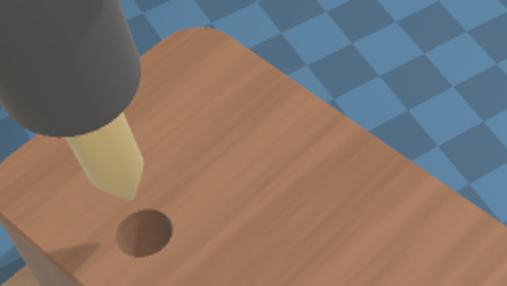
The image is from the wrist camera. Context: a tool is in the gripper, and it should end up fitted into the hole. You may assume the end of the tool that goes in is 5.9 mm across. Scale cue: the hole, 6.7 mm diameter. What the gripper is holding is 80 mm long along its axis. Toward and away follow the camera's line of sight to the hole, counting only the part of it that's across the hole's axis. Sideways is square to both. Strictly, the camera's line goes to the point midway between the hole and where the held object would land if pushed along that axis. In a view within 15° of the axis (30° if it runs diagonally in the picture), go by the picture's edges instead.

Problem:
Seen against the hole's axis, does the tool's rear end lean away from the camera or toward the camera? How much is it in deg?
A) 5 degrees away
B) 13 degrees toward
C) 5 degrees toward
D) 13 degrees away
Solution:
B

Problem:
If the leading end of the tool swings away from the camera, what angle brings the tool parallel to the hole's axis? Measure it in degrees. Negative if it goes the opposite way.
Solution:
-13
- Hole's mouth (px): [144, 232]
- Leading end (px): [130, 197]
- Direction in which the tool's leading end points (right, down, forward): [-0.10, 0.39, 0.92]
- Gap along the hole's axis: 8 mm
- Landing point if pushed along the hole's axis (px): [146, 232]
